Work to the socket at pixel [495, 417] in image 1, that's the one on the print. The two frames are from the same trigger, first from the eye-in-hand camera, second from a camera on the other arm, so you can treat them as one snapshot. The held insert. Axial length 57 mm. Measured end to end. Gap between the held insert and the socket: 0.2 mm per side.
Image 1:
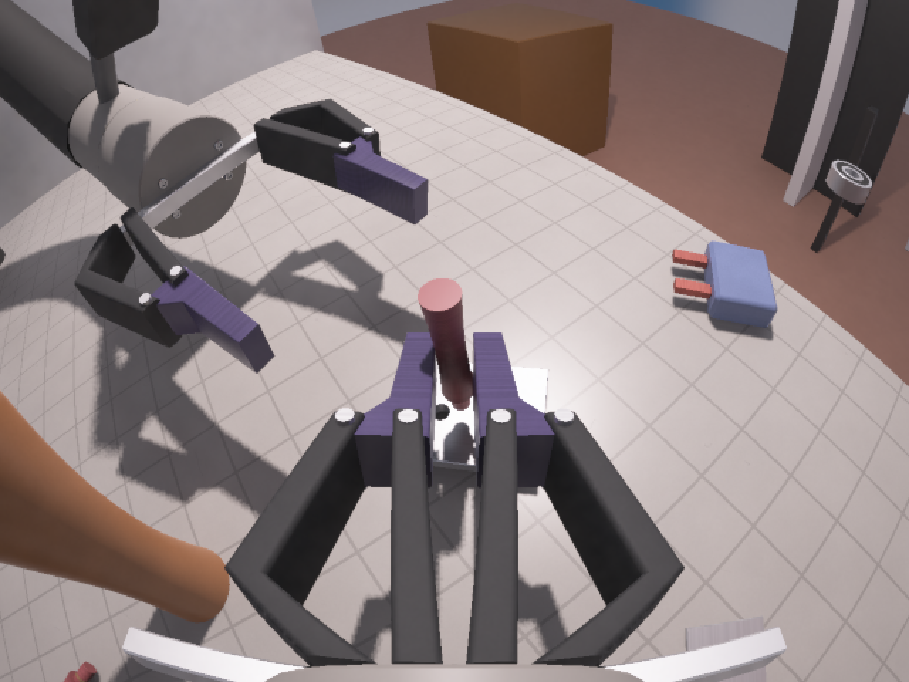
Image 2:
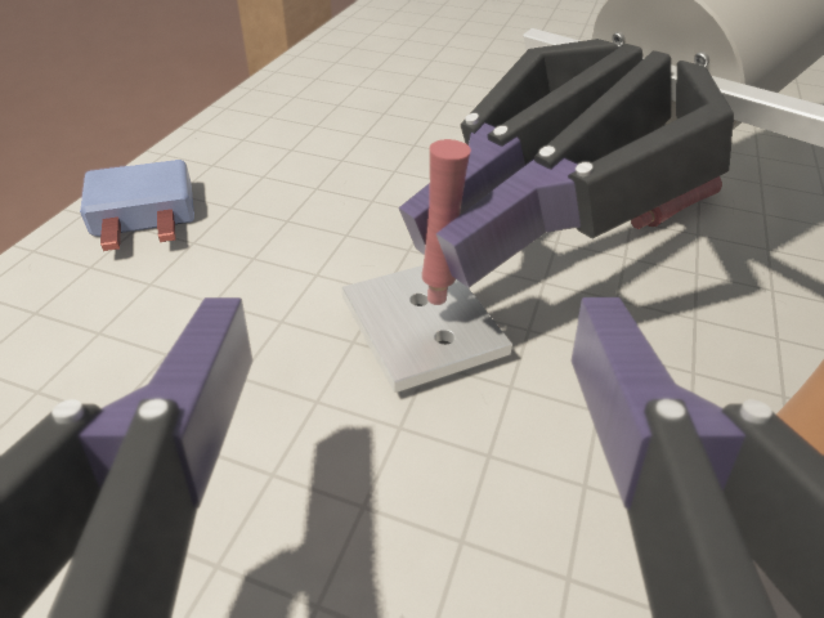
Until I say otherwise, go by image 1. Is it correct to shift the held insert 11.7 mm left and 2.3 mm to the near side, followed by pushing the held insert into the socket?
Not yet. That move goes the wrong way. Shift the held insert 11.7 mm right and 2.3 mm to the near side. Then push it straight in.
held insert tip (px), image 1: (461, 402)
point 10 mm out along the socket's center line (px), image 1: (494, 404)
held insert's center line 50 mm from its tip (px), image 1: (443, 311)
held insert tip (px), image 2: (436, 299)
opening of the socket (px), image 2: (419, 299)
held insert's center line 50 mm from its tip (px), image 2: (448, 170)
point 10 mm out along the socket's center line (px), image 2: (420, 278)
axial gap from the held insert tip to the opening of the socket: 9.9 mm
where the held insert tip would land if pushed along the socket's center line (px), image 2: (435, 319)
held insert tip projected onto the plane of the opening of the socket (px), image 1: (463, 416)
